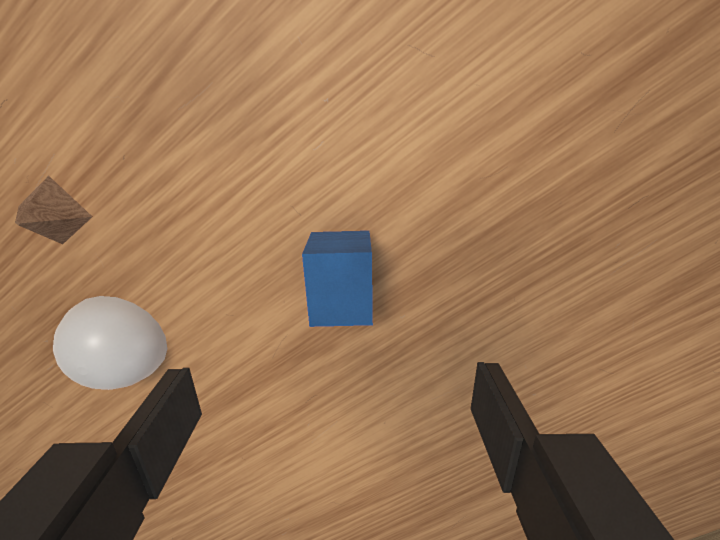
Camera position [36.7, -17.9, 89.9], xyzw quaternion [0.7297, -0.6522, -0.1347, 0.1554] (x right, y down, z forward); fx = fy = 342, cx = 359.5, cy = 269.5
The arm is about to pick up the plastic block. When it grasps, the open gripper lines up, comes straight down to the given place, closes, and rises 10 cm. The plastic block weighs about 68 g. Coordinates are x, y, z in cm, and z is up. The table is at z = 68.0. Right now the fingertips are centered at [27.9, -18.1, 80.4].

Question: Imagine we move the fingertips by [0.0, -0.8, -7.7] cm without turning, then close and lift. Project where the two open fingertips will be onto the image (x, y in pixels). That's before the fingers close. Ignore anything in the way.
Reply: [269, 292] and [445, 289]

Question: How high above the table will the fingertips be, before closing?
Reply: 4.7 cm

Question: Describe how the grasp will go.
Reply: The fingers miss it, and close on air.
